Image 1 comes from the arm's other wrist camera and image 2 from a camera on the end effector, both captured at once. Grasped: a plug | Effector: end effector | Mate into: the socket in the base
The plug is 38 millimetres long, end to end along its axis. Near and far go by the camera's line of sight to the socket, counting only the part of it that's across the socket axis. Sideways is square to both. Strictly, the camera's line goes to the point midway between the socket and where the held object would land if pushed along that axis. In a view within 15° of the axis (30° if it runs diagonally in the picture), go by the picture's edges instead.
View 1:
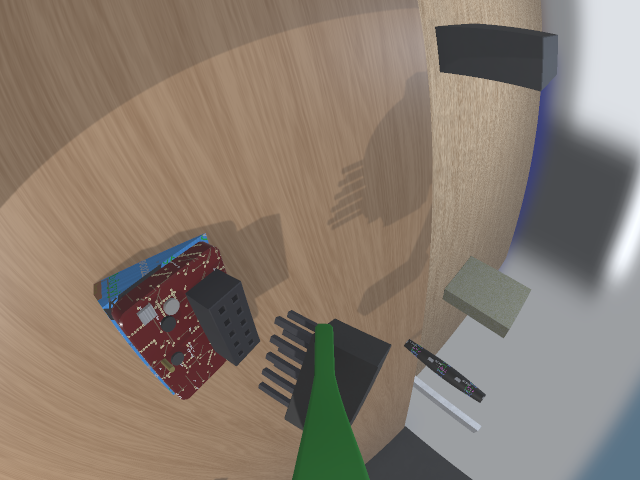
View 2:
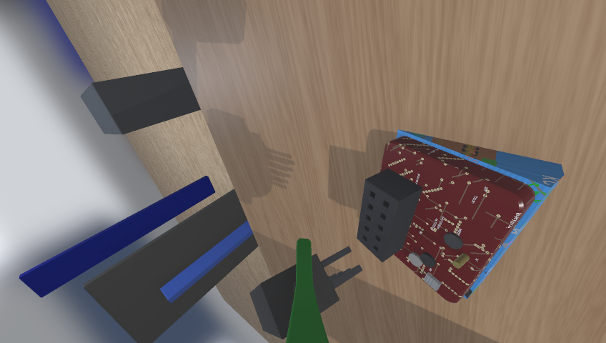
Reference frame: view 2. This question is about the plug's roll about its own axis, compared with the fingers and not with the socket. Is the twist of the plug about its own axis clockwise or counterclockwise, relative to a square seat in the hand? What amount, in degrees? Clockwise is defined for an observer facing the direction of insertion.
Clockwise, 26°

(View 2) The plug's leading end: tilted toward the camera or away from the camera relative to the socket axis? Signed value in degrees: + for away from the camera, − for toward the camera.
4

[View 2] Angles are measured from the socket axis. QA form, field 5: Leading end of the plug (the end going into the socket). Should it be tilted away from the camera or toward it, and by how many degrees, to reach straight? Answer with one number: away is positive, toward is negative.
-4°

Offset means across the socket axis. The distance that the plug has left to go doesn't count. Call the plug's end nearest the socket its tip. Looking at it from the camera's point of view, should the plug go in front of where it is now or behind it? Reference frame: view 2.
front

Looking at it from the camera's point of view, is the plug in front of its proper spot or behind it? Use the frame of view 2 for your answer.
behind

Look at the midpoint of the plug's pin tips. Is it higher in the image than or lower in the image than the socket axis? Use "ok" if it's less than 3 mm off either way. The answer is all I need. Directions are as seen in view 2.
Lower

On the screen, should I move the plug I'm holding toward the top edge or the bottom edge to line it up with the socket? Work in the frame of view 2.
top

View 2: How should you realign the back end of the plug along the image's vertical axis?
Tilt it down

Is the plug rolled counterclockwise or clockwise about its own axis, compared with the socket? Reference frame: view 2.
Clockwise

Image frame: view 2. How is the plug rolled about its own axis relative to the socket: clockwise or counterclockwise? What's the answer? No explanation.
Clockwise
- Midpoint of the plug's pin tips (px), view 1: [273, 351]
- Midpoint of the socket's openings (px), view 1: [238, 328]
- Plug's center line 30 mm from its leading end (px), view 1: [342, 389]
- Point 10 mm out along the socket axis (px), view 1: [254, 337]
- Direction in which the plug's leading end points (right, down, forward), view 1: [-0.85, -0.33, 0.41]
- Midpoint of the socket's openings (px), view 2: [373, 223]
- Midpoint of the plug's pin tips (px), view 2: [338, 265]
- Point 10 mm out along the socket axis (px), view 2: [359, 231]
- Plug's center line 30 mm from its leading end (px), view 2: [281, 299]
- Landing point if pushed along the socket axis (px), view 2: [377, 239]
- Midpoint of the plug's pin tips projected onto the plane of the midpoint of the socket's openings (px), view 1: [227, 322]

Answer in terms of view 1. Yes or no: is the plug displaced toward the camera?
Yes

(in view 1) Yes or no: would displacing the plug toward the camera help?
No

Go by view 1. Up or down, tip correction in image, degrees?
Down 2°
